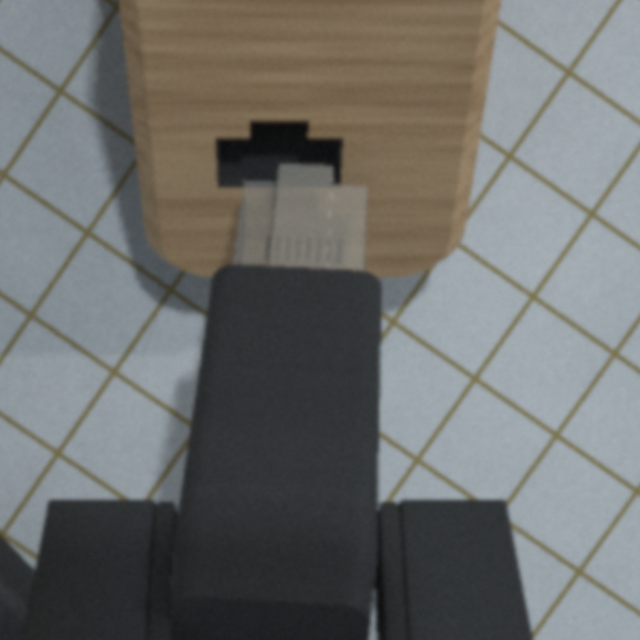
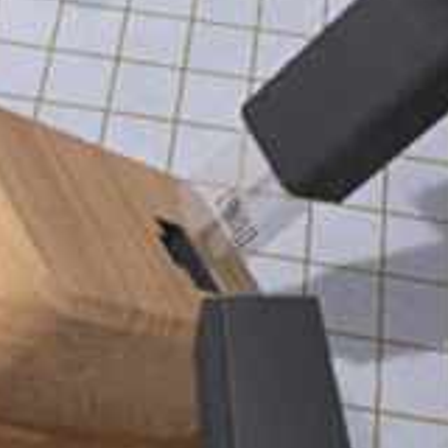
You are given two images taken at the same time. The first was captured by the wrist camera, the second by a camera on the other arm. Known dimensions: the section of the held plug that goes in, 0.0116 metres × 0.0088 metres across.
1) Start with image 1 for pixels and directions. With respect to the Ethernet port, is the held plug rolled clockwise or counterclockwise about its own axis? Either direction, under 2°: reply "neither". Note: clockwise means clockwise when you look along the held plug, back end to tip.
neither

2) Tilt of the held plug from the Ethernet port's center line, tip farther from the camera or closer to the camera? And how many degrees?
9° farther

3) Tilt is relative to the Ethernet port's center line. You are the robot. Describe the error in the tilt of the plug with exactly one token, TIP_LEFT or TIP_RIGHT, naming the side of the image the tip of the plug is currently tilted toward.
TIP_RIGHT

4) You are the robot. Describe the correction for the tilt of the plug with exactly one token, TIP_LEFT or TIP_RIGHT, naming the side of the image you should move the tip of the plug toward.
TIP_LEFT

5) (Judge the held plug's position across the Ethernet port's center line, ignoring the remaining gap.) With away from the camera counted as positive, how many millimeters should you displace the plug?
-2.2 mm

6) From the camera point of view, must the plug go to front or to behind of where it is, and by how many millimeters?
To front, 2.2 mm
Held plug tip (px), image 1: [305, 208]
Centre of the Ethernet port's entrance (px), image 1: [279, 163]
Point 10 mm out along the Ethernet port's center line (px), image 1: [279, 242]
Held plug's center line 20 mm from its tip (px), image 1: [293, 356]
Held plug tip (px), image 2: [209, 226]
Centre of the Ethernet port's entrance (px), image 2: [188, 256]
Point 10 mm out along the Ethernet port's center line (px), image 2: [244, 209]
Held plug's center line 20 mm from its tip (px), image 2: [315, 132]
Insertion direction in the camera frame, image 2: [-0.69, 0.65, 0.33]
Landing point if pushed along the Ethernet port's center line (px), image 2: [188, 244]
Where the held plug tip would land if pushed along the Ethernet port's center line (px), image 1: [304, 178]

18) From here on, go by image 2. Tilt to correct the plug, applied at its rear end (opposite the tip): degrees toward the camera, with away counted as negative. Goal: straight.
-10°
